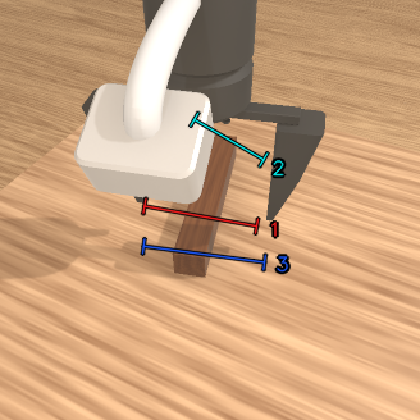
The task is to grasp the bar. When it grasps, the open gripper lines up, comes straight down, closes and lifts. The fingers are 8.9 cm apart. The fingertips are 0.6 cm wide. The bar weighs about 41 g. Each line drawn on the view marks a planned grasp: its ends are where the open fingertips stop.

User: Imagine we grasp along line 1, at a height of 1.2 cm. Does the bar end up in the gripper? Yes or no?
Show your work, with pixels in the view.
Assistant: Open fingertips: (144, 206) and (256, 226)
Way in: clear.
The fingers overlap it by 0.9 cm from their tips.
Width at the pads: 2.2 cm
Once gripped, the pads press on it head-on.
Weight: about 41 g
Center of mass: (209, 197), 2.3 cm horizontally from the middle of where it's gripped
The pads can hold that.
Answer: Yes
